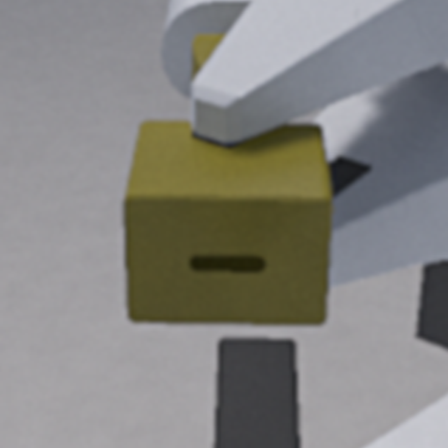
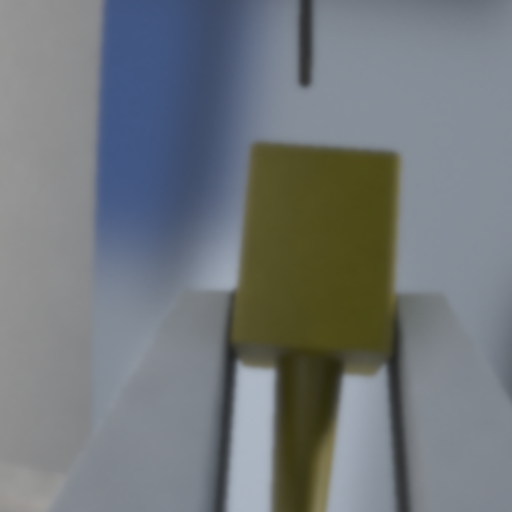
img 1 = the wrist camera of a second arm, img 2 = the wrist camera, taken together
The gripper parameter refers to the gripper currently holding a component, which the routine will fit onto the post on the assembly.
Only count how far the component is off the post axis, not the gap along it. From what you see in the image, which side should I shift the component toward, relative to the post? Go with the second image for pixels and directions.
The left

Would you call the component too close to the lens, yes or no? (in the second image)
No

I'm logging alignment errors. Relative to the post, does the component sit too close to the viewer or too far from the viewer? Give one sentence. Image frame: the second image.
It sits too far from the viewer.

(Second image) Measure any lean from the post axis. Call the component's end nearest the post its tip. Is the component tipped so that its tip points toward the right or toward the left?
Its tip points toward the right.
